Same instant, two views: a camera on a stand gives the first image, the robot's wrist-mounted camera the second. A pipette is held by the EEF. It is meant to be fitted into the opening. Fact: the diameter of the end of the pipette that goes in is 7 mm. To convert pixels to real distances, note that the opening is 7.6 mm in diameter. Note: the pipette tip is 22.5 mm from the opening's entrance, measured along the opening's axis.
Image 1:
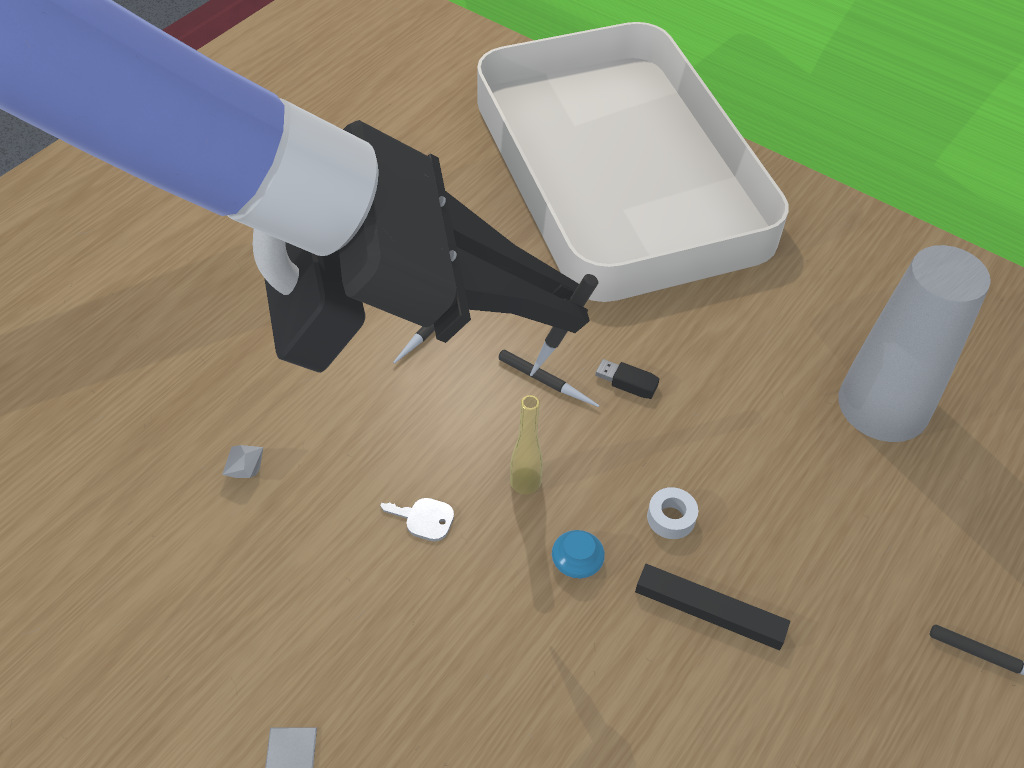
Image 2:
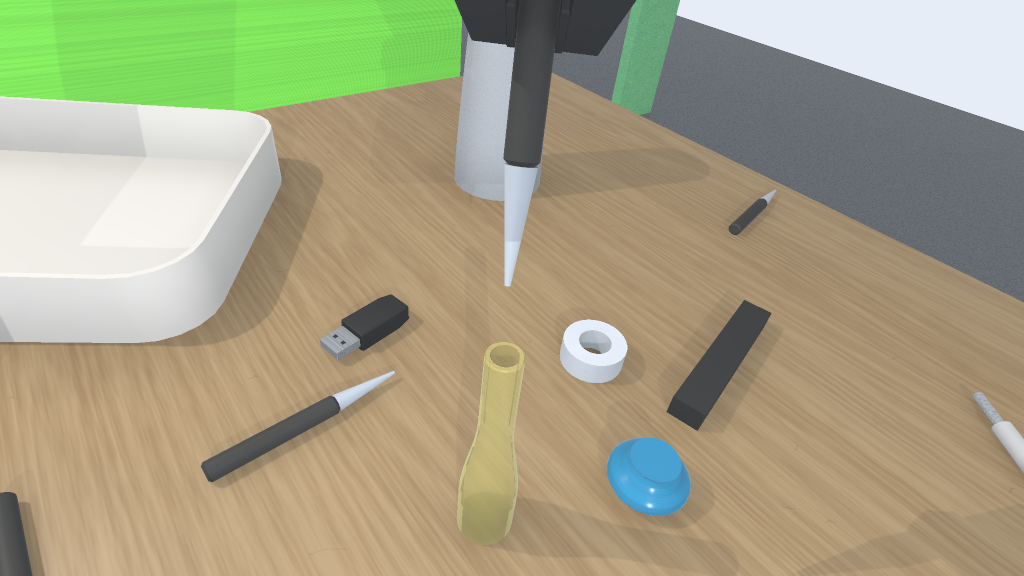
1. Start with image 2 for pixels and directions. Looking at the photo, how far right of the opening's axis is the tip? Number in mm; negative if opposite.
-1.5
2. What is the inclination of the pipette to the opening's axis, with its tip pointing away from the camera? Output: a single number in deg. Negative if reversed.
-21
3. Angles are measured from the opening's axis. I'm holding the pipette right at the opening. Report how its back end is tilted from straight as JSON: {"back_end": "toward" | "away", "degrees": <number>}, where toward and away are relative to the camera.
{"back_end": "away", "degrees": 21}
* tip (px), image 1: x=531, y=375
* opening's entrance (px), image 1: x=530, y=402
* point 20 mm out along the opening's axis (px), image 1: x=531, y=380
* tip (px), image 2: x=507, y=285
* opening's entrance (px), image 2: x=505, y=355
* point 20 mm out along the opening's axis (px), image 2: x=512, y=295
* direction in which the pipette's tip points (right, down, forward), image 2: [-0.11, 0.94, 0.31]
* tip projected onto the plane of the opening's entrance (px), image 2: x=499, y=355
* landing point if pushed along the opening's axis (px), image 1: x=529, y=400
